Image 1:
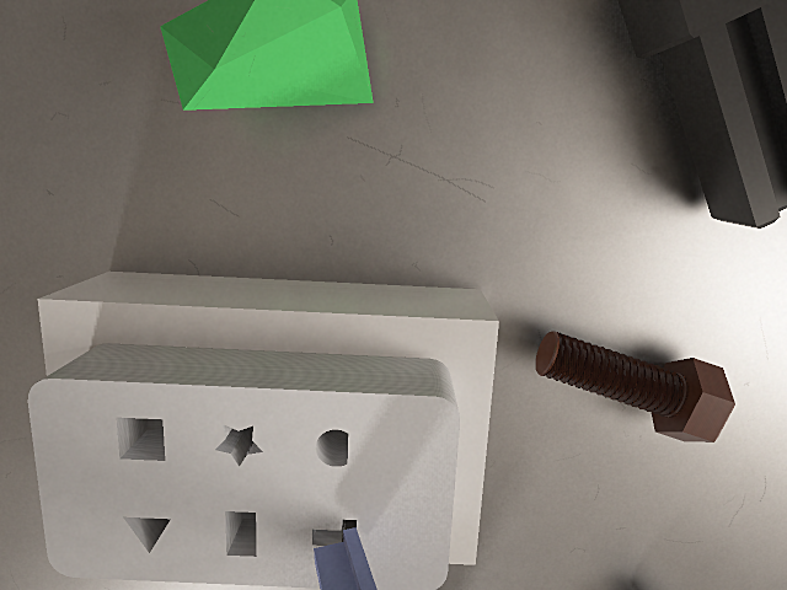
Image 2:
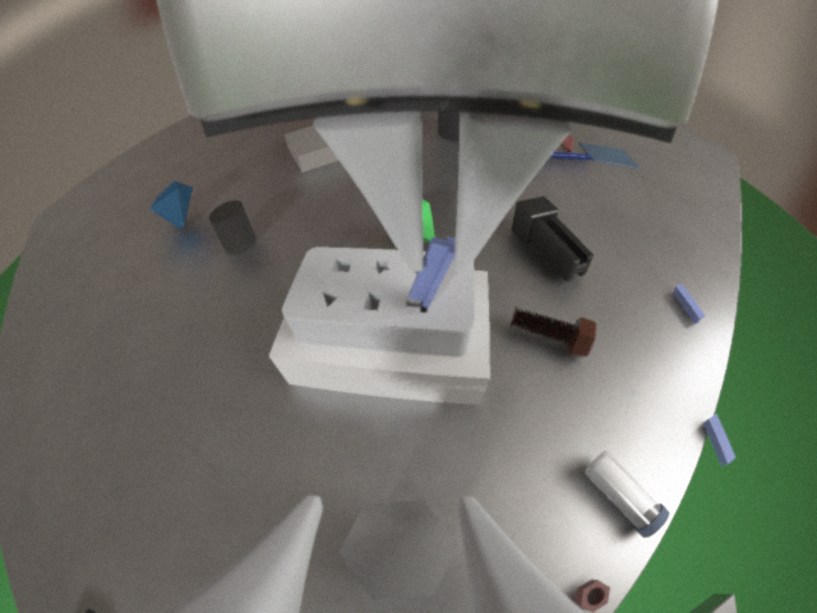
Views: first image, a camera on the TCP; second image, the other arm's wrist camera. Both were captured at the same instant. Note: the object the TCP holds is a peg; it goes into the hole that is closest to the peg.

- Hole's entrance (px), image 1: x=334, y=538
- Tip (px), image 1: x=335, y=550
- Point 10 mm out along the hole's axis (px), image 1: x=327, y=577
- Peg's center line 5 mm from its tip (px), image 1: x=340, y=569
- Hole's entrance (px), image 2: x=417, y=303
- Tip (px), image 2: x=419, y=297
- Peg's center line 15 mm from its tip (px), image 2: x=430, y=271
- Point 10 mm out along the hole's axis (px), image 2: x=416, y=286
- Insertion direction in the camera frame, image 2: [0.04, 0.62, 0.78]
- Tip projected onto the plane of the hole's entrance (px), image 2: x=419, y=303
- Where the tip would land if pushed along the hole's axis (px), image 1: x=338, y=537

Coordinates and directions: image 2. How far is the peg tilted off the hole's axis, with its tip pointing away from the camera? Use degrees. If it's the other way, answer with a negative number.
1

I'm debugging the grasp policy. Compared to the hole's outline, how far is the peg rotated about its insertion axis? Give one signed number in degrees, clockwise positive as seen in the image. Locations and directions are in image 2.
-4°

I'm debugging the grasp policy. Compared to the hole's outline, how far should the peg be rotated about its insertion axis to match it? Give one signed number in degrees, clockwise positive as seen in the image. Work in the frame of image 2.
4°

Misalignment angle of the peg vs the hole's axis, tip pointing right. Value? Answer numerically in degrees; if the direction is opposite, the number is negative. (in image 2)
-17

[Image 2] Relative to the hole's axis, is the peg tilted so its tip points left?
Yes
